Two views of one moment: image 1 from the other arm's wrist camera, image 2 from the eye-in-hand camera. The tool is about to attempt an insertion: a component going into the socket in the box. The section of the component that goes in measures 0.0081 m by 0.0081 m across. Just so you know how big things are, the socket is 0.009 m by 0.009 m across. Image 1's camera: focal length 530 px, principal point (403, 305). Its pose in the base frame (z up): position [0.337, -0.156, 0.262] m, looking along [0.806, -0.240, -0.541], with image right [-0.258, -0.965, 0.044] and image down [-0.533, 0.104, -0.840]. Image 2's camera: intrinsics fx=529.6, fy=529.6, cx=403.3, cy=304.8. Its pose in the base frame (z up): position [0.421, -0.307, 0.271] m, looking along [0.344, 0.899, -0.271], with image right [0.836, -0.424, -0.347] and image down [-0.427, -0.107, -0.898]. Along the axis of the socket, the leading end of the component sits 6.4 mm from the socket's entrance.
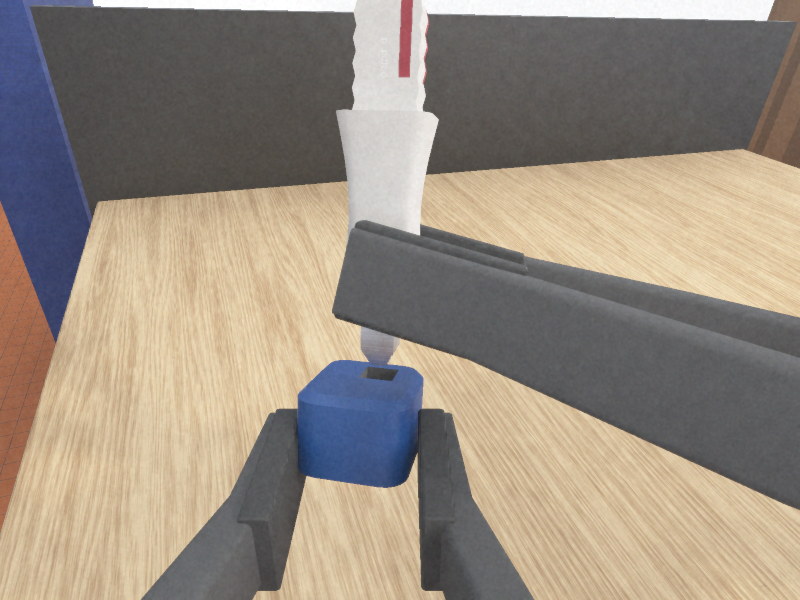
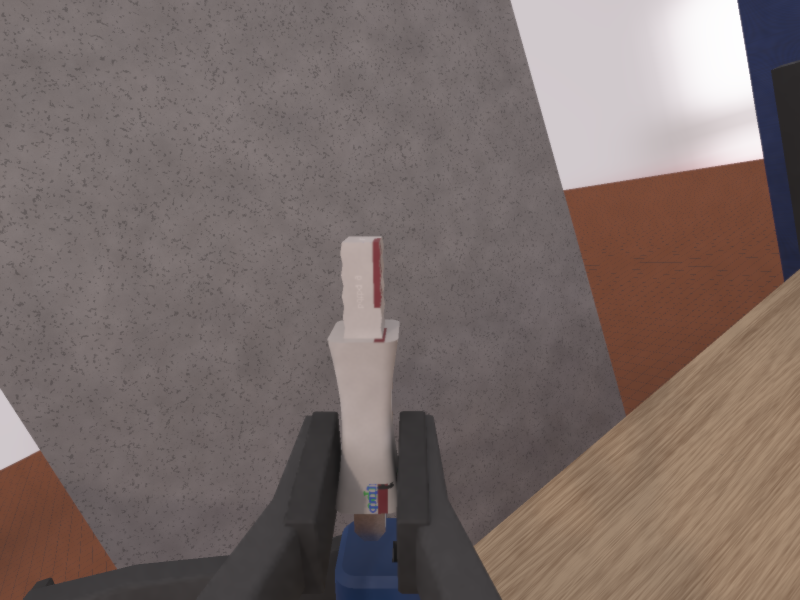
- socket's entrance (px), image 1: (379, 373)
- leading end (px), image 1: (380, 363)
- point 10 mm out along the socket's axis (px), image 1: (380, 337)
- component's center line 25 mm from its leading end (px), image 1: (383, 263)
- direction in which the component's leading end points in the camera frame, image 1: [-0.04, 0.97, 0.22]
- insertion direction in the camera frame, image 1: [-0.04, 0.97, 0.22]
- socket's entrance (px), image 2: (408, 551)
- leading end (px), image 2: (371, 536)
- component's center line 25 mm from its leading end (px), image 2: (369, 452)
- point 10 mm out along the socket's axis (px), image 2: (408, 519)
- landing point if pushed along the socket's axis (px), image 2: (372, 557)
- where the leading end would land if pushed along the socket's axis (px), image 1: (379, 387)
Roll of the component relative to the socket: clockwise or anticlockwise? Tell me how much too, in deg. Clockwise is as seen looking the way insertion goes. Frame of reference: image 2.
0.0°
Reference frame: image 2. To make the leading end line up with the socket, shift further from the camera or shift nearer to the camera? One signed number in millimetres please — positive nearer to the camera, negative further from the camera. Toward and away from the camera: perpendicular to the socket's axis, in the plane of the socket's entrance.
-1.9
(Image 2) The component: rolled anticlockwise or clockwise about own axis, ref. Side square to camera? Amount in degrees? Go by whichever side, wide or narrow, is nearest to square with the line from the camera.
5.2° clockwise
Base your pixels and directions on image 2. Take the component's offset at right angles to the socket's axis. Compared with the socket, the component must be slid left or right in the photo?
Right
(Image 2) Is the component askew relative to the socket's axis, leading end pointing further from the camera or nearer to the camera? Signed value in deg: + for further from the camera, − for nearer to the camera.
0.0
